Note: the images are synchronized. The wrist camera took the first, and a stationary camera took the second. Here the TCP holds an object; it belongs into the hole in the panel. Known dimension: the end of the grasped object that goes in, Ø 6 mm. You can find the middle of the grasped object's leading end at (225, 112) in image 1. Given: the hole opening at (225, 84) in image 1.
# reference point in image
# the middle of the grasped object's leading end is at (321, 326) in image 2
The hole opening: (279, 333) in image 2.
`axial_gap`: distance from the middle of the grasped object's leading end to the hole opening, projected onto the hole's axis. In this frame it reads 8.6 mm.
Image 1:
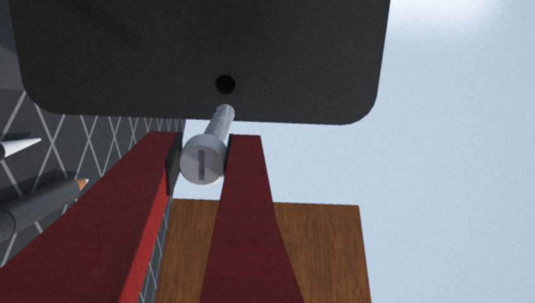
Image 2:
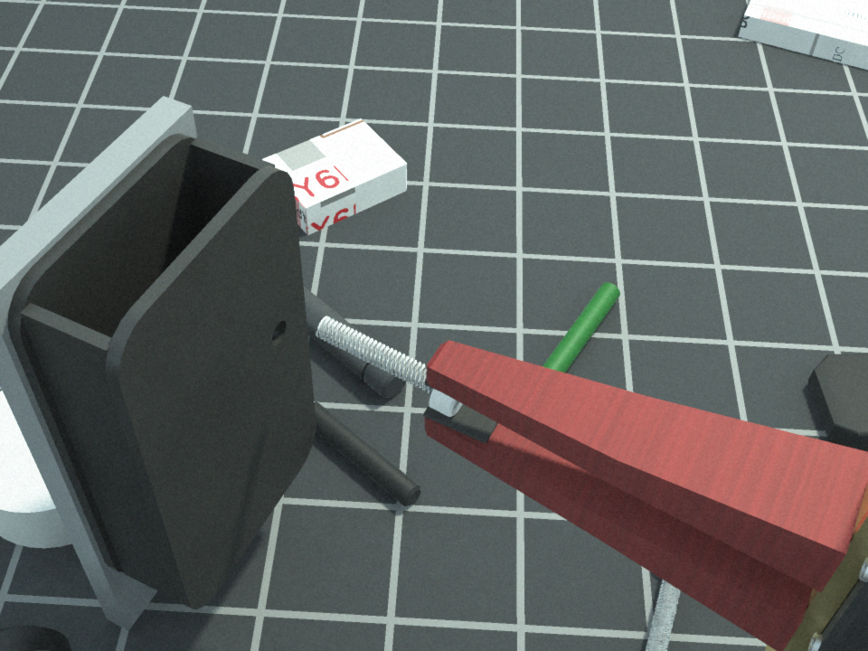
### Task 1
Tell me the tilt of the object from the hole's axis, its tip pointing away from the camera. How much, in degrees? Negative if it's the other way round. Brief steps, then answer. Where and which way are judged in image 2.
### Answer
If it were straight, the object would be seen about 69° from end-on
It's seen about 71° from end-on
Its back end leans 71 - 69 = 2° away from the camera, so its tip points toward the camera
So: -2
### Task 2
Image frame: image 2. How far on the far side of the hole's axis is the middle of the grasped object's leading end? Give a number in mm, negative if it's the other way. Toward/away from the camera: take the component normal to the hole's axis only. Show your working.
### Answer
Image 2: tip at (321, 326), hole at (279, 333)
Image 1: tip at (225, 112), hole at (225, 84)
Let g be the gap along the axis, d the offset away from image 2's camera, and s the offset downward in image 2
s ≈ -5.5 mm
In image 2 it looks 9.0 mm out along the axis: 0.92 g + 0.39 d = 9.0
In image 1 it looks 2.1 mm across the axis (right is positive): -0.67 d - 0.74 s = 2.1
Solving: g = 8.5 mm, d = 2.9 mm
So: 2.9
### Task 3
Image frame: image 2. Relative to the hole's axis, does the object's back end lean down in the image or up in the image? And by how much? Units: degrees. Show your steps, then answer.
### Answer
Tip at (321, 326)
20 mm back along its center line: (391, 361)
If it were straight, that would be at (393, 355)
The difference has a component of 6.2 px down in the image
At about 4.14 px/mm, that's 6.2 / 4.14 = 1.5 mm
Its back end leans asin(1.5 / 20) = 4° that way, so its tip points up in the image
So: down, 4 deg
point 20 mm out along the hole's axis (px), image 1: (219, 106)
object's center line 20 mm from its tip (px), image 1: (214, 136)
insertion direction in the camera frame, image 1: [0.00, -0.42, 0.91]
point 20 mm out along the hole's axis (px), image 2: (350, 362)
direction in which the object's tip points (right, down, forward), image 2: [-0.87, -0.42, 0.24]
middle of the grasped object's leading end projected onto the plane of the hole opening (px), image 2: (292, 314)
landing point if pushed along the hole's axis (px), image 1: (227, 103)
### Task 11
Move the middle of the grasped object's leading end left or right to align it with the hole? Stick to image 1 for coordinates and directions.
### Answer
left
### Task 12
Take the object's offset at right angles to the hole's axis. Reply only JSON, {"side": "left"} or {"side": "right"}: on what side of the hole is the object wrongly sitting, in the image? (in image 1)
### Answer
{"side": "right"}
